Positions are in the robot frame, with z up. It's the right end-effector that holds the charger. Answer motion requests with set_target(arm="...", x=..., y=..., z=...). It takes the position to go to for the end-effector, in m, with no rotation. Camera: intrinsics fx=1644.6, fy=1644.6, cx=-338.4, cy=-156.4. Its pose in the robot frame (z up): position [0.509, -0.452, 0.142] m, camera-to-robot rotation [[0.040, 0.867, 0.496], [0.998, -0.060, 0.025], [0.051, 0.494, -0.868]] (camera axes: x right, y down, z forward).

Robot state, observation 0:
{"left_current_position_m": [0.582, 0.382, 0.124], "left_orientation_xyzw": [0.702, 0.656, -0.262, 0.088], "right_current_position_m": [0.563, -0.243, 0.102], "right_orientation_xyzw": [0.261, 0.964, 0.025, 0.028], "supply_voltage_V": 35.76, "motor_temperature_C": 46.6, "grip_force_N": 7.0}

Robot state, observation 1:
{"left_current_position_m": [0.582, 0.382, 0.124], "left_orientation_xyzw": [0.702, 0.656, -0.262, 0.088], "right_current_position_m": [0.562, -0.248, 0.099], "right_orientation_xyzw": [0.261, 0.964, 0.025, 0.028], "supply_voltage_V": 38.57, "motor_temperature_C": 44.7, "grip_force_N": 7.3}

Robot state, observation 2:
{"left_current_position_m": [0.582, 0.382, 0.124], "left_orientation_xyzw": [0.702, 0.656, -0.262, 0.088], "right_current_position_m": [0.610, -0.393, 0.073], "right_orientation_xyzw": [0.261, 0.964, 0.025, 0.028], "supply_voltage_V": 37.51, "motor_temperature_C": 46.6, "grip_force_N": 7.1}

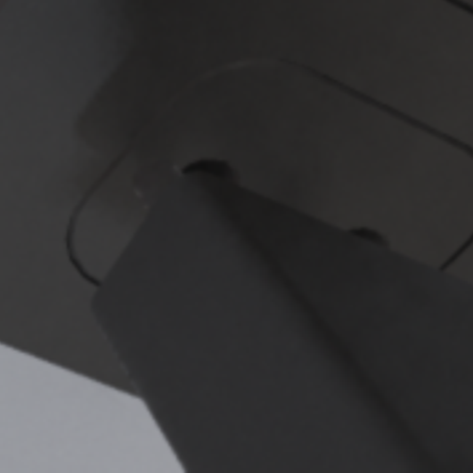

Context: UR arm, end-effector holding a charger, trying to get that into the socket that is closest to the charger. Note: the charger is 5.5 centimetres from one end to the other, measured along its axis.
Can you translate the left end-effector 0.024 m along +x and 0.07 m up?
set_target(arm="left", x=0.606, y=0.382, z=0.194)
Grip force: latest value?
7.1 N
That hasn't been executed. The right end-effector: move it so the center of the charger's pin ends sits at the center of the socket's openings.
set_target(arm="right", x=0.614, y=-0.387, z=0.071)
